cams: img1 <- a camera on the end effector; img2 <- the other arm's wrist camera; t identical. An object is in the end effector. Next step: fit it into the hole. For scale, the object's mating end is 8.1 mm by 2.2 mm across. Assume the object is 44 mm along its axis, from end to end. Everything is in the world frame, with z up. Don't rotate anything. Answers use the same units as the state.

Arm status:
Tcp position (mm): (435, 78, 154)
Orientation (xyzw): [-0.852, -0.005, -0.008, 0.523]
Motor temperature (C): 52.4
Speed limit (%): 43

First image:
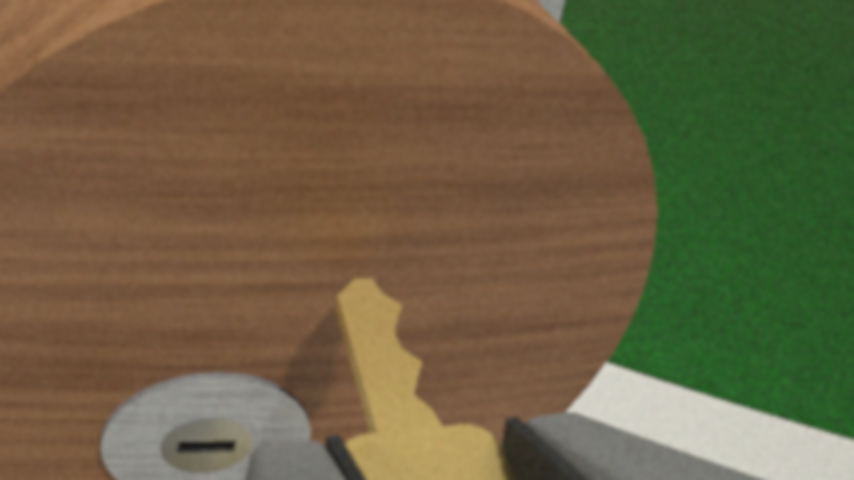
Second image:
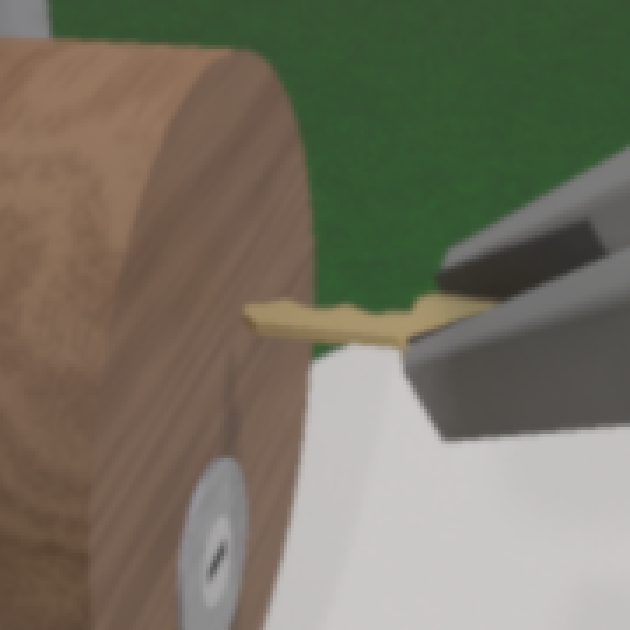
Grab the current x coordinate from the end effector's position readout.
435
